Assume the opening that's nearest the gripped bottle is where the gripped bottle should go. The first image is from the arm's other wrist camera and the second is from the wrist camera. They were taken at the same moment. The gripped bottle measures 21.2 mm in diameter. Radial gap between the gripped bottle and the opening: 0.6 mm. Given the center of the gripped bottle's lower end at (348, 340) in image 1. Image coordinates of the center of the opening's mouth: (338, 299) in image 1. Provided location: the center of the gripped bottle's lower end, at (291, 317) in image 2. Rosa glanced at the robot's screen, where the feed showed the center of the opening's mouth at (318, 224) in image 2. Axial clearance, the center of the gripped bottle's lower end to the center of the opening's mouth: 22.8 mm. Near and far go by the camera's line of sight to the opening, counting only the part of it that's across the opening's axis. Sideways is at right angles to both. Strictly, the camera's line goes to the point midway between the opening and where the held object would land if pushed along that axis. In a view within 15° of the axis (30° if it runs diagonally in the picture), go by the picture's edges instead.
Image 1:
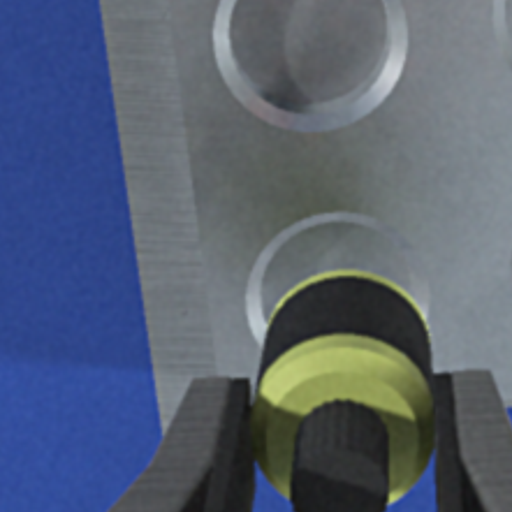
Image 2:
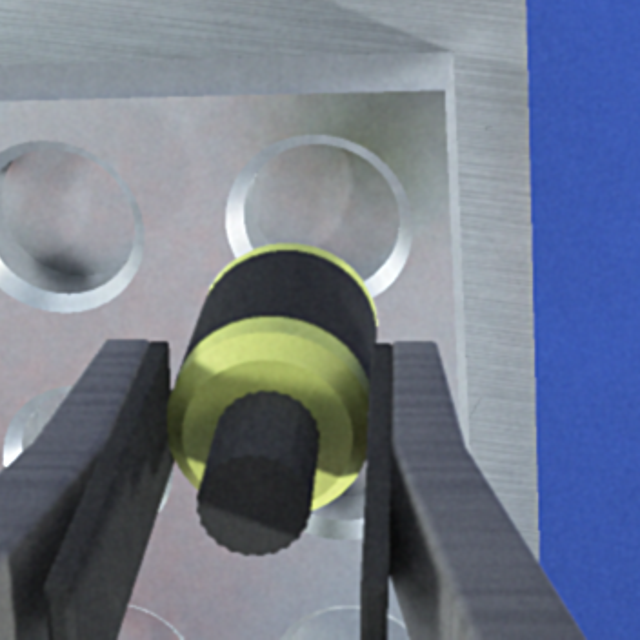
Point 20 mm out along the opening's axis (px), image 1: (348, 353)
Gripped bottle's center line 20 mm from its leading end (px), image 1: (344, 409)
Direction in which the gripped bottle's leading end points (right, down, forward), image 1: [-0.04, -0.33, 0.94]
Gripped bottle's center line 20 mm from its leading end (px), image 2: (275, 398)
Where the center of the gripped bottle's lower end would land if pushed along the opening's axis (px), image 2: (320, 244)
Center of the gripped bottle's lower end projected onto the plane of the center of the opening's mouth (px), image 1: (336, 280)
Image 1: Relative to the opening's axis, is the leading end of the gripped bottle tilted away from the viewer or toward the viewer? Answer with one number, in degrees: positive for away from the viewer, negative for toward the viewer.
-1
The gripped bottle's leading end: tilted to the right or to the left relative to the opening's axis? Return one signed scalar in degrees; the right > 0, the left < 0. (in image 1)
6
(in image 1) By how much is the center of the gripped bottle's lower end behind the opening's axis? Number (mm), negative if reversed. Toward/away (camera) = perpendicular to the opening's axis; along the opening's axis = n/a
-2.9
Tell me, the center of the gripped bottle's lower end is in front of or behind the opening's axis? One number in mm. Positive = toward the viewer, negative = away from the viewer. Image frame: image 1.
2.9
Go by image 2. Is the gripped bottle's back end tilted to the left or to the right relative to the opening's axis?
Right
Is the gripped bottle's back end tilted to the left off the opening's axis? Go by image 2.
No
